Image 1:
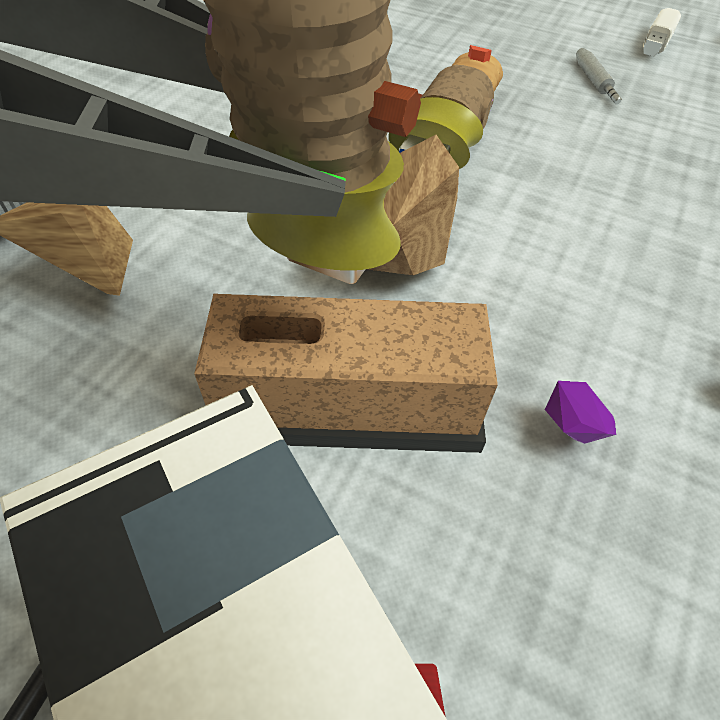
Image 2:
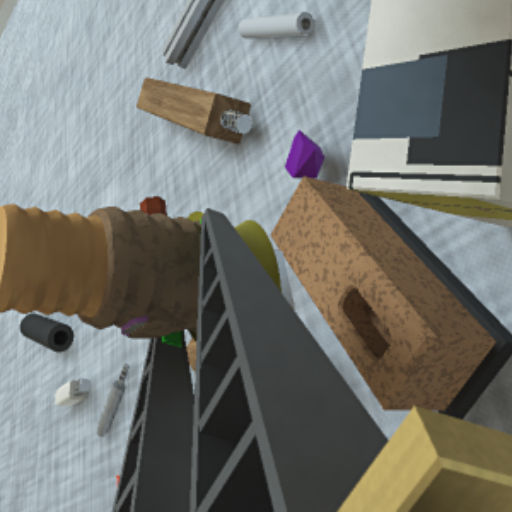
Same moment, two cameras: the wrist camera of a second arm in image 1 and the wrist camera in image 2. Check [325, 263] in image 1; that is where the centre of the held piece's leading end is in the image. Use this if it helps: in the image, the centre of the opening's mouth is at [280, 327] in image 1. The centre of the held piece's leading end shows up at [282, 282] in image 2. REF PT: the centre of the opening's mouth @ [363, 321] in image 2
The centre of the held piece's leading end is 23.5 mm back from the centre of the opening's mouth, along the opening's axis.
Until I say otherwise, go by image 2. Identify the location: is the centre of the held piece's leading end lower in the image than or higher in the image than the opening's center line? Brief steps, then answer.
Tip at [282, 282], opening at [363, 321]
Gap along the axis ≈ 23.5 mm
Pushed straight in, it lands at [342, 290]
Its miss has a component of 28.7 px toward the top of the picture
Scale that way ≈ 3.5 px/mm
Offset = 28.7 / 3.5 = 8.2 mm
=> Higher
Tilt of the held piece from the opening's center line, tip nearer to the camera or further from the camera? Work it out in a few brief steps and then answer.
Tip at [282, 282]
50 mm back along its center line: [127, 267]
If it were straight, that would be at [123, 262]
The difference has a component of 4.3 px nearer to the camera
At about 1.64 px/mm, that's 4.3 / 1.64 = 2.6 mm
Its tail end leans asin(2.6 / 50) = 3° that way, so its tip points further from the camera
=> Further
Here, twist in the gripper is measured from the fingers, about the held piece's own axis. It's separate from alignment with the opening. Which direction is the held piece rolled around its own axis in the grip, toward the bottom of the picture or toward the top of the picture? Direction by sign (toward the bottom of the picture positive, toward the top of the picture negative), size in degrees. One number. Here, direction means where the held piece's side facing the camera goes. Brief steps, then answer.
Across its tip, its midline runs from [276, 253] to [288, 313]
Square in the fingers, that would run from [268, 262] to [297, 305]
So it's rolled about 27° toward the bottom of the picture
=> 27
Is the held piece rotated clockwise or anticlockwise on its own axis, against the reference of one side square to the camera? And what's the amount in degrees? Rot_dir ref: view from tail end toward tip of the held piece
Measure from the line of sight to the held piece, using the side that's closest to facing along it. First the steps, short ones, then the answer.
Across its tip, its midline runs from [276, 253] to [288, 313]
Square to the camera, that would run from [284, 251] to [280, 315]
So it's rolled about 24° anticlockwise
=> 24° anticlockwise
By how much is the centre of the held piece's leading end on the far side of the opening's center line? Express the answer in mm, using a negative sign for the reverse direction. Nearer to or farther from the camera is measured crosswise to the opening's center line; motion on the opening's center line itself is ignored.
9.3
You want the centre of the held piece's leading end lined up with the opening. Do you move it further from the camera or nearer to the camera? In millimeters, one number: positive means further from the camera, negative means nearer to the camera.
-9.3
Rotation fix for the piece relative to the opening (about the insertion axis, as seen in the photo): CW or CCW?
CCW
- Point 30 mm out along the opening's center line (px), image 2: [282, 313]
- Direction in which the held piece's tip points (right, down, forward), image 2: [0.81, 0.23, 0.54]
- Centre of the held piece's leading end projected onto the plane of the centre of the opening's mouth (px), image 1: [327, 330]
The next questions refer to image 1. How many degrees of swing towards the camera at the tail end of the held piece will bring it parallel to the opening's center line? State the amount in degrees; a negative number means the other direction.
0
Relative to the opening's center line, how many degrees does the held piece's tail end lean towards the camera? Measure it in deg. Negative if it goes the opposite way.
0
